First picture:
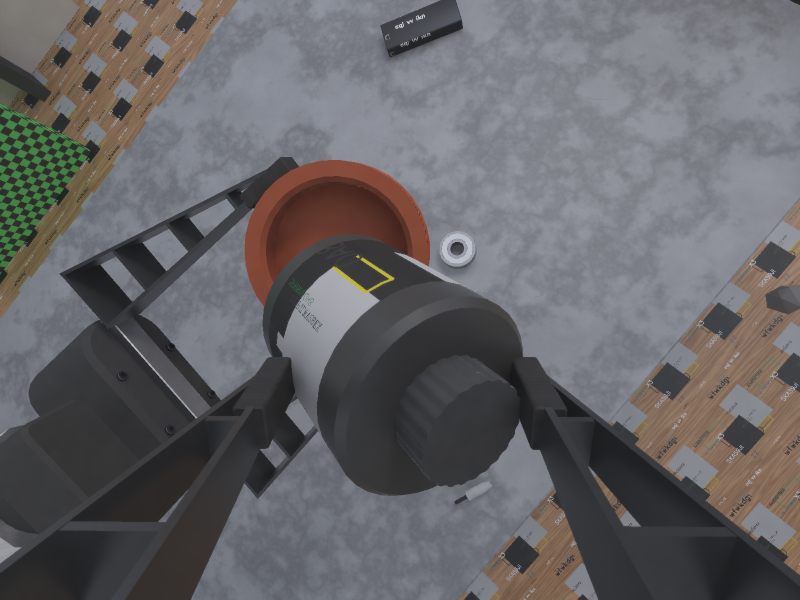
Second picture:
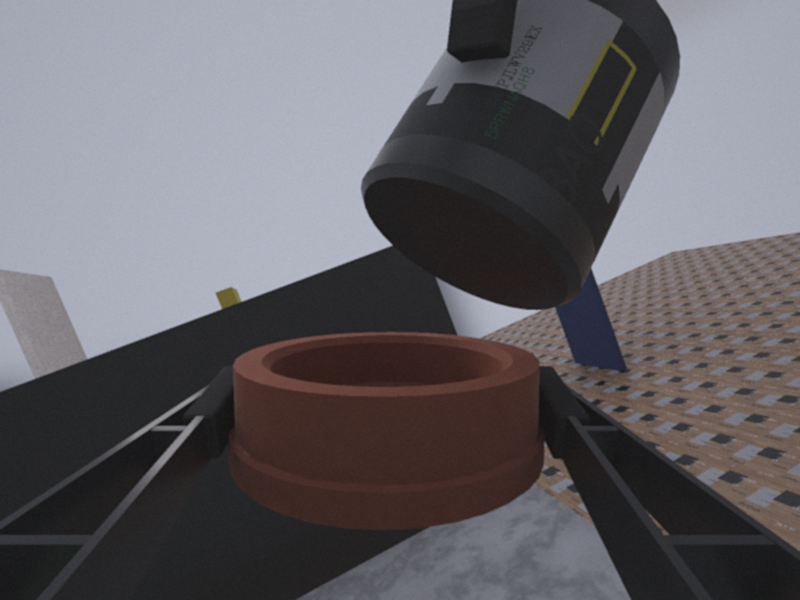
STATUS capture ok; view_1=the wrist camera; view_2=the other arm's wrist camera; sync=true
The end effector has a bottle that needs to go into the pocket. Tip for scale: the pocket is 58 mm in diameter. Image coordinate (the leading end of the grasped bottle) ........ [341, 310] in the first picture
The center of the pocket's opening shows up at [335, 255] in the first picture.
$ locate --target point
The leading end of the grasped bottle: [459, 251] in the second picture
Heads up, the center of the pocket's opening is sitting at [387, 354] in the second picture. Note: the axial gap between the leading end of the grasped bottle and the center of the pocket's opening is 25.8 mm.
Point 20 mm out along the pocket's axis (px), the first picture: [326, 260]
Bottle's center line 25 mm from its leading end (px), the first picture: [374, 341]
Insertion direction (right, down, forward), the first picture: [0.03, -0.18, 0.98]
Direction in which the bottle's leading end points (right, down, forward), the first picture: [-0.51, -0.36, 0.78]
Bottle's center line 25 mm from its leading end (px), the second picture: [505, 169]
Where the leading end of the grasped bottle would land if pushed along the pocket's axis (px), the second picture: [458, 358]
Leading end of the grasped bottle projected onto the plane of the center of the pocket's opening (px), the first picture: [351, 297]

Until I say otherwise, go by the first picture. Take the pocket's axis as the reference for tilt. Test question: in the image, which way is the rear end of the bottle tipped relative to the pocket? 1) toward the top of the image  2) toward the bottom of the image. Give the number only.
2

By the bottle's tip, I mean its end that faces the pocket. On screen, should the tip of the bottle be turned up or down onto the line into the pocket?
down

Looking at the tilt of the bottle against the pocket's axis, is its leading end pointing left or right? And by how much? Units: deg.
32° left

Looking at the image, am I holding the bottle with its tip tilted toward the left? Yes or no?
Yes

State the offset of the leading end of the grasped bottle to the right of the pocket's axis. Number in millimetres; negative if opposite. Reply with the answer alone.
5.8

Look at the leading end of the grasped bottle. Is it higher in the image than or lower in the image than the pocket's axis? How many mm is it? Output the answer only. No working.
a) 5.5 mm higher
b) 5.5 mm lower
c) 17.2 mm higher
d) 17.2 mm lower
d

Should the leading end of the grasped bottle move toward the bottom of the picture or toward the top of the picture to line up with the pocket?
Up

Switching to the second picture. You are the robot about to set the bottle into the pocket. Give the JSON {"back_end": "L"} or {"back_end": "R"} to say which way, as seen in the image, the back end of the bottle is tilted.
{"back_end": "R"}

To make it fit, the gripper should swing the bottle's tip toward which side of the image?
Right

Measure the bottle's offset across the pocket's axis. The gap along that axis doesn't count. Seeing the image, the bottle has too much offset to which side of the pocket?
The right

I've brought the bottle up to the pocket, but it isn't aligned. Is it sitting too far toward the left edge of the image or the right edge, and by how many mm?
The right edge, 17.5 mm
